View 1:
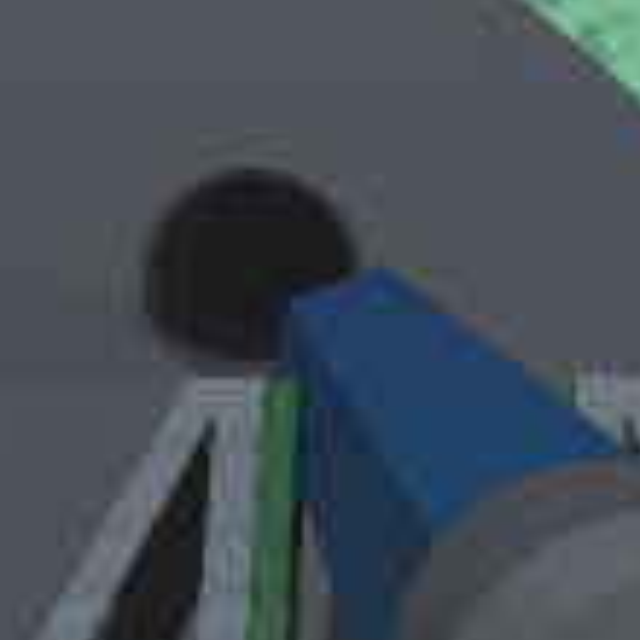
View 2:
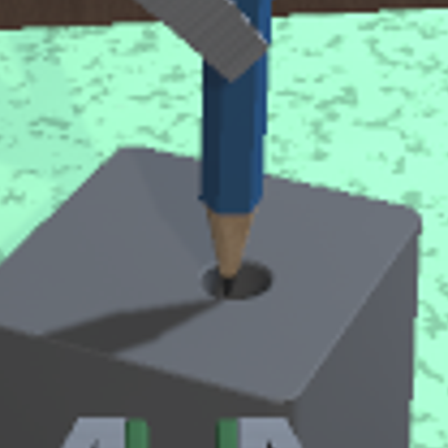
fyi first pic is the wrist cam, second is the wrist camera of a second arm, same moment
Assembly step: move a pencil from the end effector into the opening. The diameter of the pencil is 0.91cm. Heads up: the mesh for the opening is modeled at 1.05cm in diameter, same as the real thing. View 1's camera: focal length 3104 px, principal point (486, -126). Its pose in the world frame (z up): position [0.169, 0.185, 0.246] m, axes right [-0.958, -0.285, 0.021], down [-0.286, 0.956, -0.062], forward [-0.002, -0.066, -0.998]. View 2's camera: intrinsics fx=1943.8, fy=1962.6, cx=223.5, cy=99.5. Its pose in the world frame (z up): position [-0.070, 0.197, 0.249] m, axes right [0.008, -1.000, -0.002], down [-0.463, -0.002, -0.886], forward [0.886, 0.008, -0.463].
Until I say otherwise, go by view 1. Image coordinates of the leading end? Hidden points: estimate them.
(343, 338)
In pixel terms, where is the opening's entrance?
(249, 284)
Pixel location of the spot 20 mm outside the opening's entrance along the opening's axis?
(224, 316)
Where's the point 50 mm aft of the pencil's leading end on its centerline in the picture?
(433, 456)
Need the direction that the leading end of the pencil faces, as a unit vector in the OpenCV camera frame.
[-0.11, 0.07, 0.99]
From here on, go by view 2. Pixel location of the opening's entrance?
(235, 278)
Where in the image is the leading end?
(227, 294)
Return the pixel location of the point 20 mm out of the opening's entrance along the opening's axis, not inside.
(235, 160)
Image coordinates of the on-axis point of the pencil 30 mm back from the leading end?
(234, 120)
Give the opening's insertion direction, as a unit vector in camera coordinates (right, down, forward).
[0.00, 0.89, 0.46]
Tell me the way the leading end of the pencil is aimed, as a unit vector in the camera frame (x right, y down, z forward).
[-0.03, 0.85, 0.53]
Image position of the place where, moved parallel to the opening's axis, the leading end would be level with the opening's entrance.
(227, 298)
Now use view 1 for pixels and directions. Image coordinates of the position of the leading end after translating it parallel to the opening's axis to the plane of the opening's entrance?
(343, 337)
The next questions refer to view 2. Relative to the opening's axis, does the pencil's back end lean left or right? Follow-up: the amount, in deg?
right, 2°
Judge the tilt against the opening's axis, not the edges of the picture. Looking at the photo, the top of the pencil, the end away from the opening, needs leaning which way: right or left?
left
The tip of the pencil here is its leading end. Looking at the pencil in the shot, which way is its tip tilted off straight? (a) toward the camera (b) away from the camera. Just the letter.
b
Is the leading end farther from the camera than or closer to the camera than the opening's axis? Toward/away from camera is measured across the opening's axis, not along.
closer
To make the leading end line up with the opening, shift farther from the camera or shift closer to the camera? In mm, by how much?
farther, 5.2 mm
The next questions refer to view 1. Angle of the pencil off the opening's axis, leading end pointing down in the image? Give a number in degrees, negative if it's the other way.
0
